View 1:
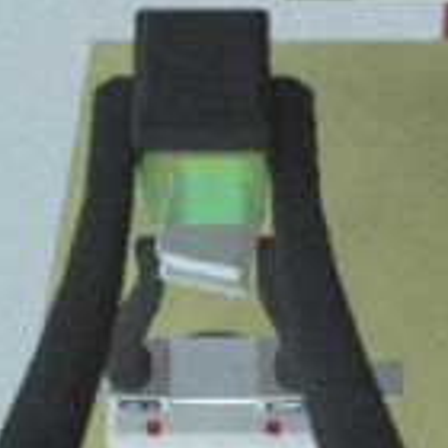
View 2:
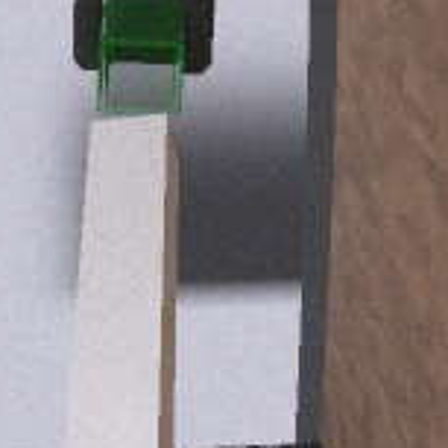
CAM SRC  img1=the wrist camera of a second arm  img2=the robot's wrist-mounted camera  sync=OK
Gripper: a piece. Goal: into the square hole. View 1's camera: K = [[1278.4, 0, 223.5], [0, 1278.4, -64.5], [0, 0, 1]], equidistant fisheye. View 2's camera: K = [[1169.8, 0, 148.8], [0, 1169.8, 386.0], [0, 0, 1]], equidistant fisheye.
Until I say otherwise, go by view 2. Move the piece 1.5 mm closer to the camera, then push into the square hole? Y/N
No. Swing the piece's rear end 18° closer to the camera, pivoting on its leading end. Twist it 12° clockwise, as seen from its rear end. Then make that move, and push it straight in.
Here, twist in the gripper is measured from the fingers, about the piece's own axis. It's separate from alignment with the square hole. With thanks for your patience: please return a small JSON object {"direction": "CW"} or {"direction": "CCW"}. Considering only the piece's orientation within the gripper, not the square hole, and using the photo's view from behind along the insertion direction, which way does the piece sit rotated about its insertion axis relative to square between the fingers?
{"direction": "CCW"}
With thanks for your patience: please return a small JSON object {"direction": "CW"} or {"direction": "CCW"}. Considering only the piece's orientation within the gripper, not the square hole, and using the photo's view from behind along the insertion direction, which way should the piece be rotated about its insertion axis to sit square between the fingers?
{"direction": "CW"}
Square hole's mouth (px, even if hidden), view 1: (205, 169)
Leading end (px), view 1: (205, 219)
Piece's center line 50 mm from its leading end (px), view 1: (210, 237)
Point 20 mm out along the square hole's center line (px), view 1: (206, 225)
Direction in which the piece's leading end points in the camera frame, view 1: [0.00, -0.29, -0.96]
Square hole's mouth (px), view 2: (140, 77)
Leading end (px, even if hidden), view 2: (135, 141)
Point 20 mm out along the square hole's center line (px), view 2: (137, 129)
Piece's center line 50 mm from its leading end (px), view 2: (123, 397)
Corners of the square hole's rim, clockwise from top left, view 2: (106, 44), (177, 47), (174, 110), (104, 107)
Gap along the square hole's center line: 21.5 mm
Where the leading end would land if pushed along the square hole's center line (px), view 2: (139, 85)
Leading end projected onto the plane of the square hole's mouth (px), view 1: (203, 159)
